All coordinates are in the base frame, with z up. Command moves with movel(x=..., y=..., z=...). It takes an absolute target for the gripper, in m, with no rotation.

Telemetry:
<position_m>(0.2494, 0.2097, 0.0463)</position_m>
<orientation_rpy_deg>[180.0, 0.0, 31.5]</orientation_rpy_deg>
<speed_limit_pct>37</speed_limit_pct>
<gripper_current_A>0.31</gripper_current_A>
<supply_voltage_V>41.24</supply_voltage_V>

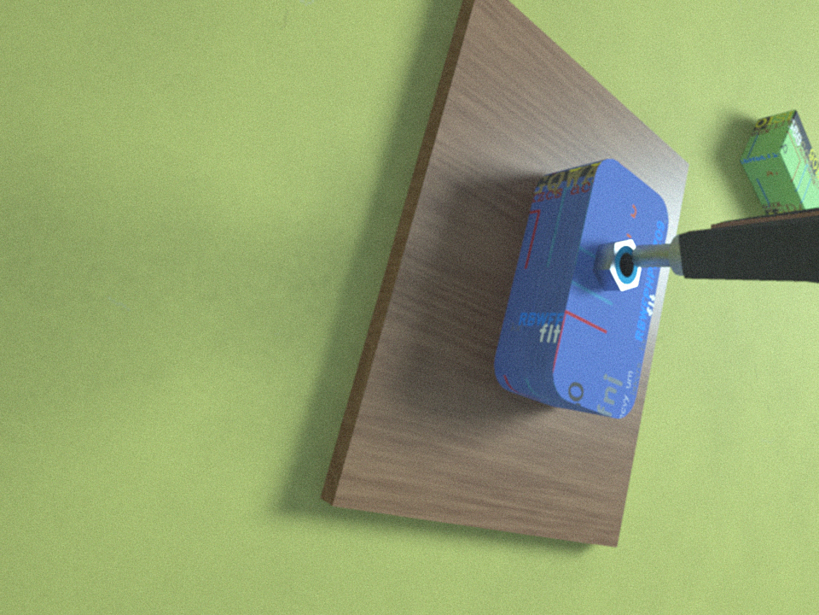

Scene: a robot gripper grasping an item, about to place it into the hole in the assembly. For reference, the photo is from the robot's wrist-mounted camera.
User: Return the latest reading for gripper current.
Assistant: 0.31 A
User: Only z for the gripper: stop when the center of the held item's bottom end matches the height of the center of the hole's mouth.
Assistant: movel(x=0.2494, y=0.2097, z=0.0461)
